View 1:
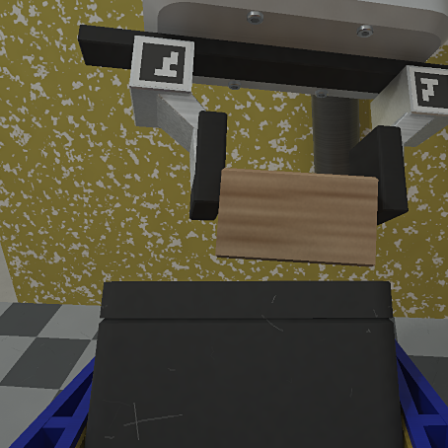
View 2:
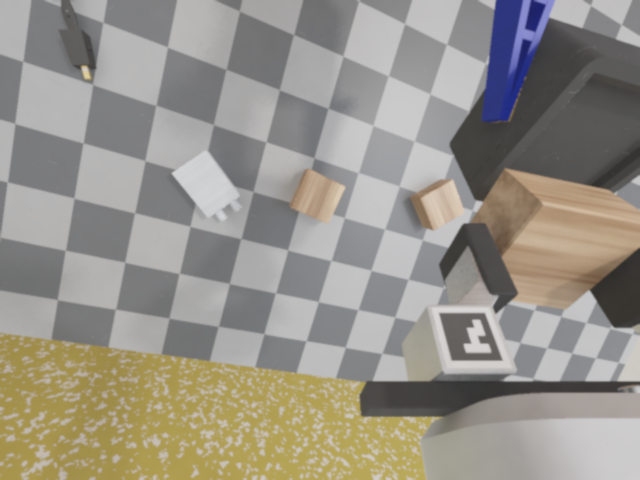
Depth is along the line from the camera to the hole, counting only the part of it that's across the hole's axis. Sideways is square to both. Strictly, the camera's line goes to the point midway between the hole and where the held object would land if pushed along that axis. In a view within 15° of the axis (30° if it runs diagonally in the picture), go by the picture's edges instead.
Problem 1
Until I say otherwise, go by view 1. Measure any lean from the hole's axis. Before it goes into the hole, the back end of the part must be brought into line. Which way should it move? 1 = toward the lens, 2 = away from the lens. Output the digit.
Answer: 2
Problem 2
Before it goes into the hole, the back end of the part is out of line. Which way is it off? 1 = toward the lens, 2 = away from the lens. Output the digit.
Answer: 1
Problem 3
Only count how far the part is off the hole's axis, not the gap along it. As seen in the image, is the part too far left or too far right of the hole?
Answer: Too far right
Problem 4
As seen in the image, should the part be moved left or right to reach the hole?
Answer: Left
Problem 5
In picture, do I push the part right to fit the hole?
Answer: No
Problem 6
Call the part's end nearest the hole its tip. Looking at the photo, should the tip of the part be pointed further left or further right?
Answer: It should be pointed further right.
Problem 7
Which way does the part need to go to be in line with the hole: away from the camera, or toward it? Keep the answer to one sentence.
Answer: It needs to go toward the camera.
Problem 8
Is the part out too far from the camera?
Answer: Yes
